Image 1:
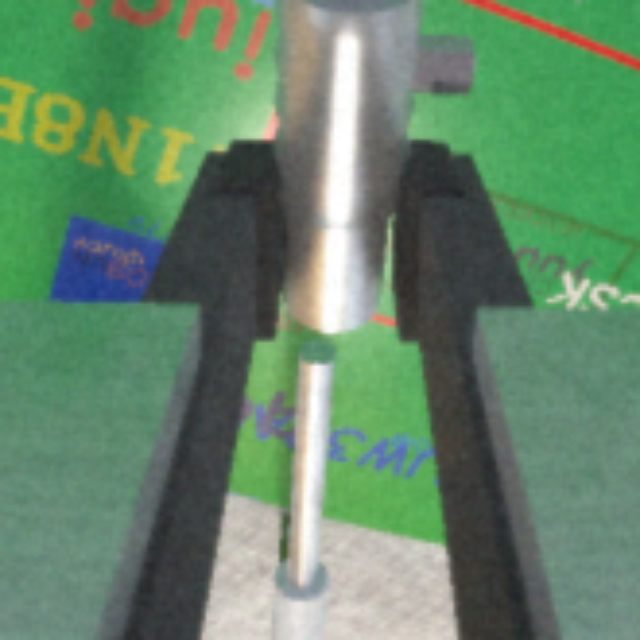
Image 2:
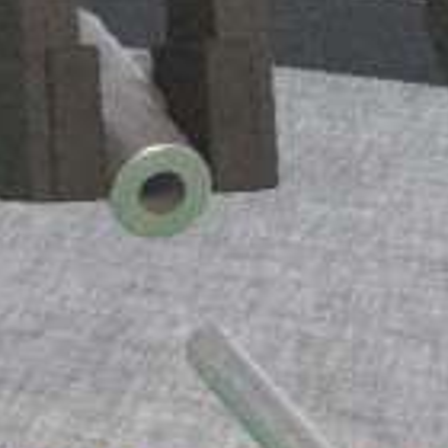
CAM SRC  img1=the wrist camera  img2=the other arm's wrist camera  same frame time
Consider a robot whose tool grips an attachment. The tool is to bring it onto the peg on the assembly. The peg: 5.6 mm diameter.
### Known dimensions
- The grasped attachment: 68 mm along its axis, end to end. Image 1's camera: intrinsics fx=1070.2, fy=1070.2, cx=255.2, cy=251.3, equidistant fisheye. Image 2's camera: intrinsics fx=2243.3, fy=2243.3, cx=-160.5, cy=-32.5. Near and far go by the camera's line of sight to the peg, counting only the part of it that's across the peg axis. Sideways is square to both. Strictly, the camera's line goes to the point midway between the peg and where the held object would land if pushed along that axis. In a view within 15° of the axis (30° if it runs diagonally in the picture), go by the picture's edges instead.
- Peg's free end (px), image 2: (207, 347)
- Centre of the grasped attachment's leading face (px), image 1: (331, 296)
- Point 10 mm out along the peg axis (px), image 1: (320, 302)
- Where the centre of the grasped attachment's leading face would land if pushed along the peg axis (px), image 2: (224, 255)
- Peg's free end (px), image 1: (317, 352)
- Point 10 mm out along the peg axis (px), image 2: (178, 314)
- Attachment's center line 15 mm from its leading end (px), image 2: (123, 142)
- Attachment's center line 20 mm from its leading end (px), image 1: (339, 179)
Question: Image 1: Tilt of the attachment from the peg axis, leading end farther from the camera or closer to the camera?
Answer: Farther
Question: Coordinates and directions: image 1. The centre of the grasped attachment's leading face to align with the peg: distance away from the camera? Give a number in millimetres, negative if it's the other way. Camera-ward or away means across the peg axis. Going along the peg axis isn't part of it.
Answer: 11.1
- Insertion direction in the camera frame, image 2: [0.20, 0.24, -0.95]
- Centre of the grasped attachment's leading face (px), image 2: (162, 193)
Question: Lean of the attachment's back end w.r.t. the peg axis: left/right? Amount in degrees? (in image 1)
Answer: 0 deg
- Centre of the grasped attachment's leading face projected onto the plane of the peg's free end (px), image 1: (323, 407)
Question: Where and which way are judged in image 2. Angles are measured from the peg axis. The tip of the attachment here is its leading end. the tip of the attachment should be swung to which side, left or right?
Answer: right
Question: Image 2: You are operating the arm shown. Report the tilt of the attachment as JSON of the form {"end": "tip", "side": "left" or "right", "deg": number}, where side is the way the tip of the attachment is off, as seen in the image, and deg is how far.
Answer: {"end": "tip", "side": "left", "deg": 4}
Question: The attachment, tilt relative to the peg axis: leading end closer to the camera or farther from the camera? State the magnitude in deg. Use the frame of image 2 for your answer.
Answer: 5 deg farther
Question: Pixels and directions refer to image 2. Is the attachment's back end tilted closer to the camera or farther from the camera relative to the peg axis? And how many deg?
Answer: 5 deg closer
